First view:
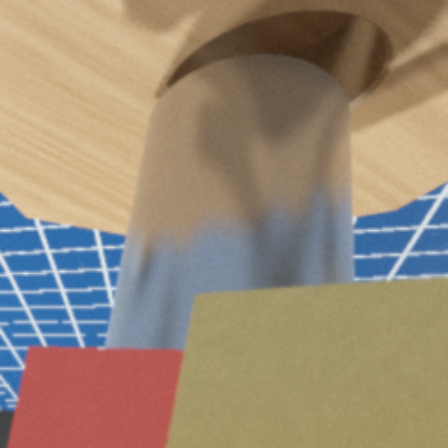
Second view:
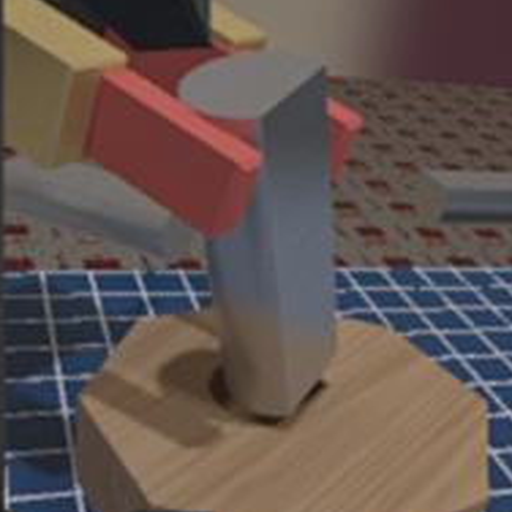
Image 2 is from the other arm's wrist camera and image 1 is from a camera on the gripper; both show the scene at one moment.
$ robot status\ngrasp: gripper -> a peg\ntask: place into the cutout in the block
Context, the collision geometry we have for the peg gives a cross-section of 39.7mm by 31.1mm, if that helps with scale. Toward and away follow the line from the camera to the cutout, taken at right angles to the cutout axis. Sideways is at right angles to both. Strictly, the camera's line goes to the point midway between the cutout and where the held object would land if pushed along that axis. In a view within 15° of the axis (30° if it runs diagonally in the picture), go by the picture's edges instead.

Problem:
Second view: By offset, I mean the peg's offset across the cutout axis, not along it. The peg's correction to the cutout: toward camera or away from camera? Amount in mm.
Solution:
Away from camera, 5 mm.

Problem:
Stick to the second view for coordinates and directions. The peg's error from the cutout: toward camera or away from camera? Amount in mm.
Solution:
Toward camera, 5 mm.

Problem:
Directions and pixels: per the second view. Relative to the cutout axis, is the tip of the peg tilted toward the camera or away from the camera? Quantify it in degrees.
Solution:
12 degrees away

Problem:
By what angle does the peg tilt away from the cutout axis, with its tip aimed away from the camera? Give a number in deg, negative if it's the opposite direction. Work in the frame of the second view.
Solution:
12

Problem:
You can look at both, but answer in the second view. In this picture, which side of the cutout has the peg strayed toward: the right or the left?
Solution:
It has strayed toward the right.

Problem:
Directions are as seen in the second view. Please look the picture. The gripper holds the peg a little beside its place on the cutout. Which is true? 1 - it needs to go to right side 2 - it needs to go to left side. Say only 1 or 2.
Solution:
2

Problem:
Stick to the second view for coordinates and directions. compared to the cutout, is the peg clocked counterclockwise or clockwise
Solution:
counterclockwise

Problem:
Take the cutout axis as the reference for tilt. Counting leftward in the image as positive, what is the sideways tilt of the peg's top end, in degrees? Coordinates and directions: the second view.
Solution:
11°

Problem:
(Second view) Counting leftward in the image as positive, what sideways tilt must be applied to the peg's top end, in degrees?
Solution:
-11°
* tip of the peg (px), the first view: (241, 132)
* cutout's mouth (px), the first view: (269, 85)
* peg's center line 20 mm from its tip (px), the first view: (235, 196)
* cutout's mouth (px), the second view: (270, 388)
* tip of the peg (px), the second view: (284, 372)
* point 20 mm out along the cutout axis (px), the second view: (279, 339)
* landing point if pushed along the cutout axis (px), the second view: (280, 398)
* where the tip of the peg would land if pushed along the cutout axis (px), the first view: (239, 94)

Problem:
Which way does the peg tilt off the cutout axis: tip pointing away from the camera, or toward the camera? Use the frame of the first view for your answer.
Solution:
away

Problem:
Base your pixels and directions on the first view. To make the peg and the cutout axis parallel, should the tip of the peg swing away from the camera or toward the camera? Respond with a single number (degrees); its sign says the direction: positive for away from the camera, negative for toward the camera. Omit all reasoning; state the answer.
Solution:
-16
